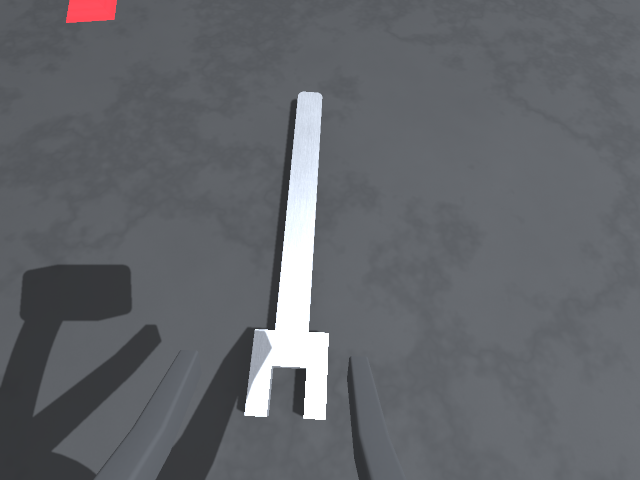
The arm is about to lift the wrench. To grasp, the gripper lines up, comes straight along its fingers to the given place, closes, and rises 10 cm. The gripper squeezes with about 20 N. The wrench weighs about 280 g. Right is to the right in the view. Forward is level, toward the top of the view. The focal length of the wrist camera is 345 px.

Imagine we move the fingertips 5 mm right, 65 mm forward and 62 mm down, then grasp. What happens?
It's held firmly, and lifts cleanly.
